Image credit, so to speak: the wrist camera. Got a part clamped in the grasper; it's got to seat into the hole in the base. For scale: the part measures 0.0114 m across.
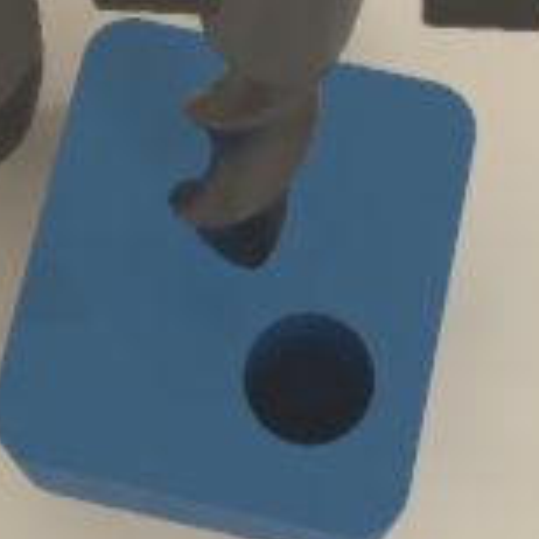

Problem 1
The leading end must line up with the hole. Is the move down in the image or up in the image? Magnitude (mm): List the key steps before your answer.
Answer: Leading end at [222, 223], hole at [308, 378]
Gap along the axis ≈ 9.6 mm
Pushed straight in, it lands at [223, 245]
Its miss has a component of 133.0 px up in the image
Scale that way ≈ 9.84 px/mm
Offset = 133.0 / 9.84 = 13.5 mm
So: 13.5 mm down
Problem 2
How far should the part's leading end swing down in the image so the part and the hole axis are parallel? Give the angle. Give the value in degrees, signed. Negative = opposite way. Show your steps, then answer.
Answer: Leading end at [222, 223]
50 mm back along its center line: [266, 52]
If it were straight, that would be at [218, 74]
The difference has a component of 23.2 px up in the image
At about 12.45 px/mm, that's 23.2 / 12.45 = 1.9 mm
Its tail end leans asin(1.9 / 50) = 2° that way, so its leading end points down in the image
So: -2
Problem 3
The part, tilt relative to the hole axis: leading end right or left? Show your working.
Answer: Leading end at [222, 223]
50 mm back along its center line: [266, 52]
If it were straight, that would be at [218, 74]
The difference has a component of 47.4 px right
At about 13.0 px/mm, that's 47.4 / 13.0 = 3.6 mm
Its tail end leans asin(3.6 / 50) = 4° that way, so its leading end points left
So: left
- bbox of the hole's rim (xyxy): [243, 312, 374, 445]
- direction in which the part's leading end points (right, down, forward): [-0.08, 0.41, 0.91]
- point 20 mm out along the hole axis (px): [316, 343]
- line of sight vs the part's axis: 16°
